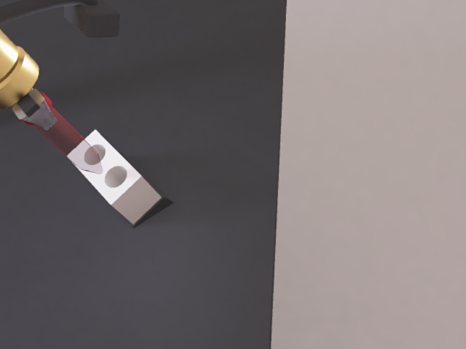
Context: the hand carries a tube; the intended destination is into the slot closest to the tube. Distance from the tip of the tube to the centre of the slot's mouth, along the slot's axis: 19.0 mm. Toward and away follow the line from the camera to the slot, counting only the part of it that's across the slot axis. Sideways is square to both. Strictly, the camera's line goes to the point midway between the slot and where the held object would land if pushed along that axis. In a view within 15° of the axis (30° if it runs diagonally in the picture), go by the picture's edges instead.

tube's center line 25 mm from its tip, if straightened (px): (89, 161)
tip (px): (100, 172)
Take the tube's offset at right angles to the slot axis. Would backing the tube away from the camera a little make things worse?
Yes
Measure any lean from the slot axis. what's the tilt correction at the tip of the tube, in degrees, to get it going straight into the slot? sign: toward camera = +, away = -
-8.7°
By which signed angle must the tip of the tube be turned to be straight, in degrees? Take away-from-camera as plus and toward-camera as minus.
+8.7°
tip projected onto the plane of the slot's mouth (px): (108, 179)
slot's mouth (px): (115, 176)
